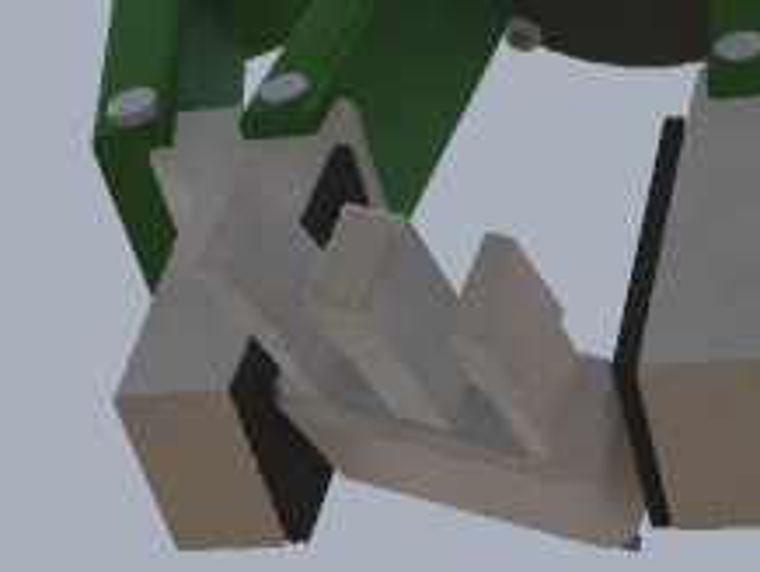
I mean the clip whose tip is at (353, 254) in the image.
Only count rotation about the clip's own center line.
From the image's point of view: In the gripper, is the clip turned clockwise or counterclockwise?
clockwise
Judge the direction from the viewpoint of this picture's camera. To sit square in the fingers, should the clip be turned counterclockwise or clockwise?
counterclockwise
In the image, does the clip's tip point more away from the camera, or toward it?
toward
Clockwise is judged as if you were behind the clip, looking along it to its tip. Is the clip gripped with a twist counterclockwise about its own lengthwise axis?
yes
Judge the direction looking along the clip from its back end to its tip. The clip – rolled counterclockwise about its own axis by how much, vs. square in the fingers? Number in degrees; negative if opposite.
+17
